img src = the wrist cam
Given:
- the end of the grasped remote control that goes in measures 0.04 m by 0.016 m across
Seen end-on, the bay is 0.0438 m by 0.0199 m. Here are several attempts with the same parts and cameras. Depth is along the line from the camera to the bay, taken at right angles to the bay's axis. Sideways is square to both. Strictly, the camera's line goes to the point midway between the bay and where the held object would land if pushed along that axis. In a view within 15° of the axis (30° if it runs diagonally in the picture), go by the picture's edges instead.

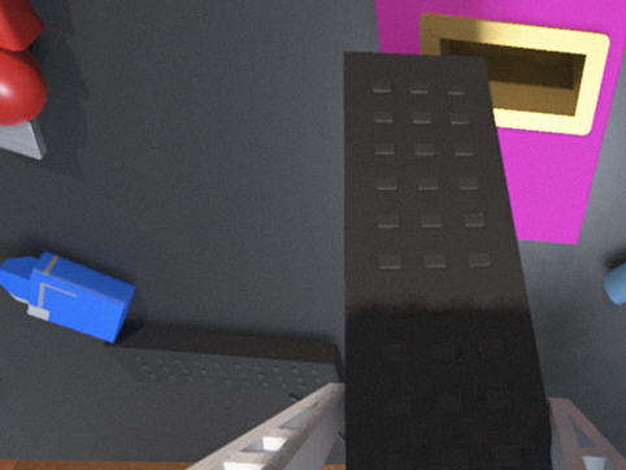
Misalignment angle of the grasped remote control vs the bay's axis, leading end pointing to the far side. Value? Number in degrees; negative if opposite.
-4.0
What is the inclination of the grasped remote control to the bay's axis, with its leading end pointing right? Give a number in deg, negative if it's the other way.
-10.5
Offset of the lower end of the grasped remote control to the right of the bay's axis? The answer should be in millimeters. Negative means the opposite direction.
-28.6
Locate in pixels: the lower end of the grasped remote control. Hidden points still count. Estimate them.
(416, 77)
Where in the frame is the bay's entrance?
(511, 79)

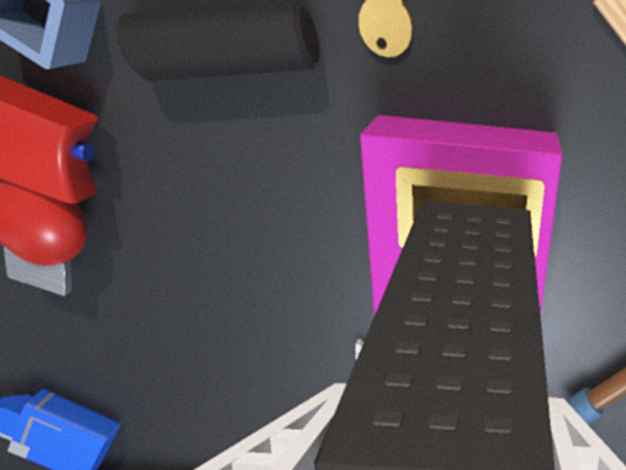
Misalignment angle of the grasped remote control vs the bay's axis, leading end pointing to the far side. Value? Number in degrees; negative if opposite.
0.8
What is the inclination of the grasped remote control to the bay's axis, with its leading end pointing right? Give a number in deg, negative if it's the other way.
-0.1
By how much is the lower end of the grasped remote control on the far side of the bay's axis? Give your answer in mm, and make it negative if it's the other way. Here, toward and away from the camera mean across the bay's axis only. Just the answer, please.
0.2
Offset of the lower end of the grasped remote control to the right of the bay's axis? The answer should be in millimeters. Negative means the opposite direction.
3.1
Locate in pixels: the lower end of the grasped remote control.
(475, 225)
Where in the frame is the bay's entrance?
(469, 215)

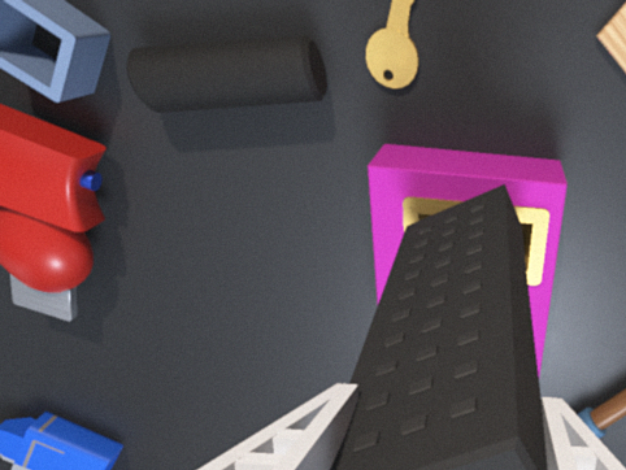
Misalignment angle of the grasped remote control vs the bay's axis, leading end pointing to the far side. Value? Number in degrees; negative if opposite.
0.0
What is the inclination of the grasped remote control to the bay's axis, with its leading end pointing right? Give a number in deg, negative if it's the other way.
-1.1
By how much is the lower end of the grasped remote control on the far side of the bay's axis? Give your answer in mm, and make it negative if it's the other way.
-8.4
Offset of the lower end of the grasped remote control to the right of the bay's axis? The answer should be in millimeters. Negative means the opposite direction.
-5.2
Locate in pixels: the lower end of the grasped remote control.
(464, 223)
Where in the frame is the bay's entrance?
(475, 243)

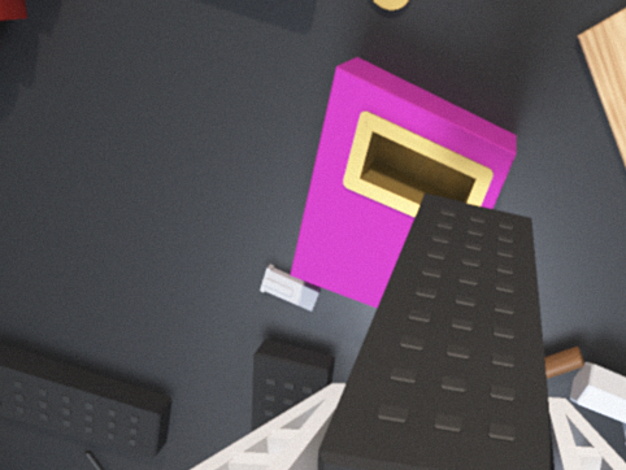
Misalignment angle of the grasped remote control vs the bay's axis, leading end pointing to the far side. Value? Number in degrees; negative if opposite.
0.0
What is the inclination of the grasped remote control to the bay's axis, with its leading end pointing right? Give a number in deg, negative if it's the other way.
-0.2
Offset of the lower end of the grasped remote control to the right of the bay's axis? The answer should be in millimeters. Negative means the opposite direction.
26.3
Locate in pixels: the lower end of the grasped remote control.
(475, 225)
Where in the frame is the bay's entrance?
(417, 178)
